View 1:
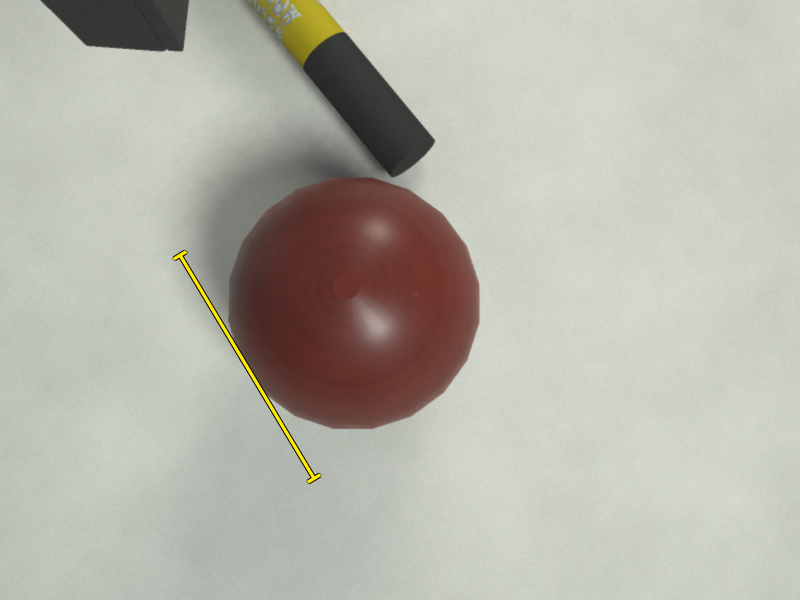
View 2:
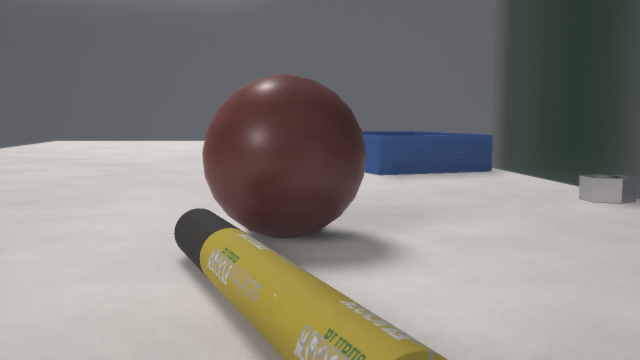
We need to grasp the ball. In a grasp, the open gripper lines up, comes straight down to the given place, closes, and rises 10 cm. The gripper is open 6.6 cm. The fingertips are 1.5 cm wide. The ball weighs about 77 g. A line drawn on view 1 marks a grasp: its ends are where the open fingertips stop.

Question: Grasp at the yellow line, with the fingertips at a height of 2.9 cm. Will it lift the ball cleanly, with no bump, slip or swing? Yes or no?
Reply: No
